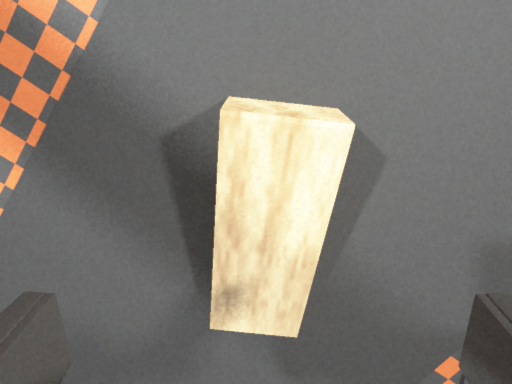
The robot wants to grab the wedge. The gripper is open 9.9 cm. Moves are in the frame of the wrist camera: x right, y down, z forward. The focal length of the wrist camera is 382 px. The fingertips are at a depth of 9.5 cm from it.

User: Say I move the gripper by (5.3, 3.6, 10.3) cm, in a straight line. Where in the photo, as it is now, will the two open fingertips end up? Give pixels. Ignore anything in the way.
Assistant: (266, 327) and (459, 328)

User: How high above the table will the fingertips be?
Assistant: 0.0 cm

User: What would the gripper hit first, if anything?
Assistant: The wedge

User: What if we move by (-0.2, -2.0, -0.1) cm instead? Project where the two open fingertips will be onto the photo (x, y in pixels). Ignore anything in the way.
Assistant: (53, 250) and (457, 250)
